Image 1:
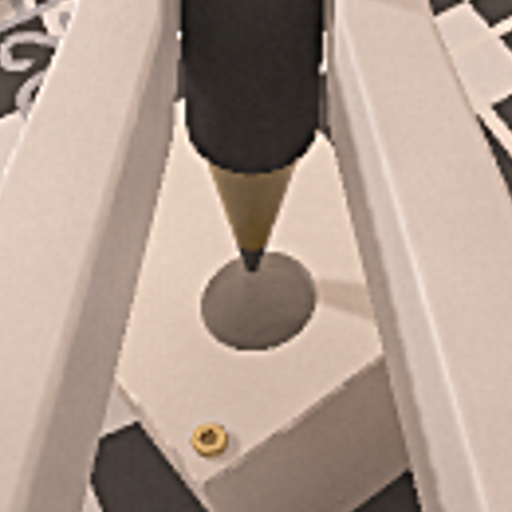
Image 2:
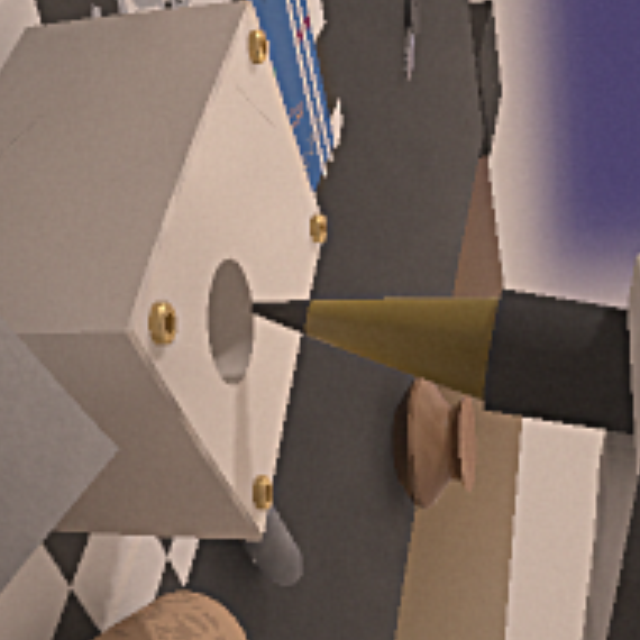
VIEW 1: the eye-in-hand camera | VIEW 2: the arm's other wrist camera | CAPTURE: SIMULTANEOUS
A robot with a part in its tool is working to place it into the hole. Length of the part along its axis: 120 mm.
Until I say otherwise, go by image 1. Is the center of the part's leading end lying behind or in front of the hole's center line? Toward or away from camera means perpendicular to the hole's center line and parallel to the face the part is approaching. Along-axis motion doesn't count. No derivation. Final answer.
Behind
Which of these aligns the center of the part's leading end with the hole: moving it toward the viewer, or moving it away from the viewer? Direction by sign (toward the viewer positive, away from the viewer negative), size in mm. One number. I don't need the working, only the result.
5.1
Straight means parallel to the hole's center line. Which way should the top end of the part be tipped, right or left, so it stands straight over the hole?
It should be tipped left.
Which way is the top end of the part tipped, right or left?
It's tipped right.
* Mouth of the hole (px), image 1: [258, 300]
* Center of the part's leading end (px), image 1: [252, 268]
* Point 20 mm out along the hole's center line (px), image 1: [230, 232]
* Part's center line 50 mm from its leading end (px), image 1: [252, 60]
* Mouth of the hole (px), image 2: [232, 322]
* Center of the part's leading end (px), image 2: [252, 307]
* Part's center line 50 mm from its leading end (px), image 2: [578, 363]
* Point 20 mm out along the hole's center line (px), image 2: [360, 318]
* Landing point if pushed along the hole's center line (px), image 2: [243, 307]
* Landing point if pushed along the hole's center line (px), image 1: [254, 273]
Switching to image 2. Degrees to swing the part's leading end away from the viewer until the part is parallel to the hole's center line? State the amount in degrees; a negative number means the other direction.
4
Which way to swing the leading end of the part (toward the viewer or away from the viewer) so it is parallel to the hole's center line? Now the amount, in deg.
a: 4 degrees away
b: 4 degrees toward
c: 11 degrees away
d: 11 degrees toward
a
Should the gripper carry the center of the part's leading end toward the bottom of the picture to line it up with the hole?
Yes
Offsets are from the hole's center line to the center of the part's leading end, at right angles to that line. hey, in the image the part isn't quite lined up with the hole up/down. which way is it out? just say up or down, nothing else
up
